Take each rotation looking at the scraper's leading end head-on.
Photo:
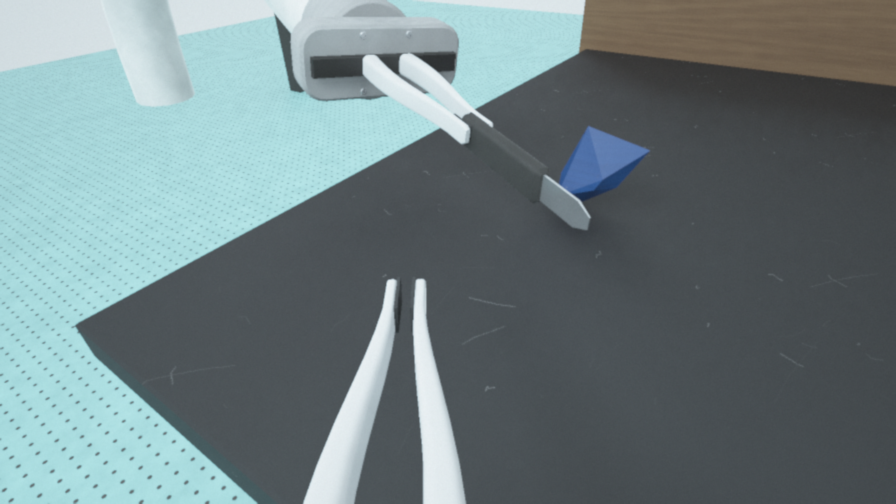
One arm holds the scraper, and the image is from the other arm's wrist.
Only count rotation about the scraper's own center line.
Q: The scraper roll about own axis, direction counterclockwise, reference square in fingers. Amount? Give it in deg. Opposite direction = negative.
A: 6
